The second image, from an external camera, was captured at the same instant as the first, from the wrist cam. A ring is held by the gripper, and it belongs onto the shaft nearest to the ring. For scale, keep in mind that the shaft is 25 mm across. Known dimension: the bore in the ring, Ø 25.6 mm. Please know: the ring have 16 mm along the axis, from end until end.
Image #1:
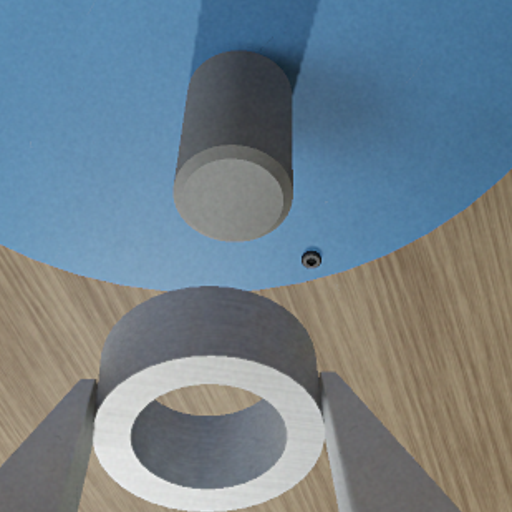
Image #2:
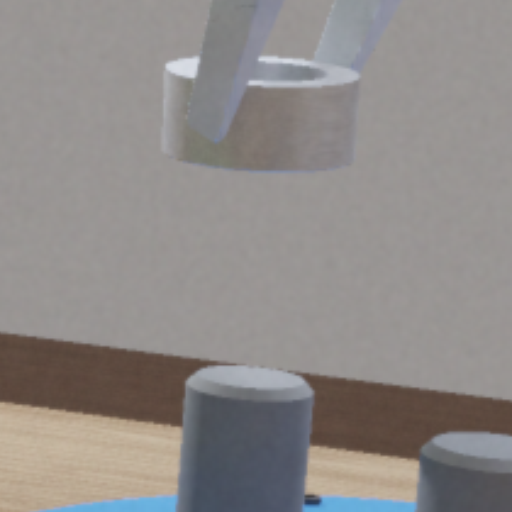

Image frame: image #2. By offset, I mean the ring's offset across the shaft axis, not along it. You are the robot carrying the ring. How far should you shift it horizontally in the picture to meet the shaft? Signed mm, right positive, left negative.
+2.1 mm
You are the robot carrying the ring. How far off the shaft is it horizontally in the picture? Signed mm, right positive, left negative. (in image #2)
-2.1 mm
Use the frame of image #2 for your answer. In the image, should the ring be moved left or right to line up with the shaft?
Right
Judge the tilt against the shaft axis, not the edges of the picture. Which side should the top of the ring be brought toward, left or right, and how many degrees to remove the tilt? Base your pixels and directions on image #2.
Right, 1.9°
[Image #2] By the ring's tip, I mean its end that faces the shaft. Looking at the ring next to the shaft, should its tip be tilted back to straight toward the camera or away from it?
Its tip should be tilted back toward the camera.
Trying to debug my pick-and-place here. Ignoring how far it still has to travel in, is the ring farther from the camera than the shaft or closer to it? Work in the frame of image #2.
Farther
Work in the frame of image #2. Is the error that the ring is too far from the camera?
Yes
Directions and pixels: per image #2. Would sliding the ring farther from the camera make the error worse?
Yes
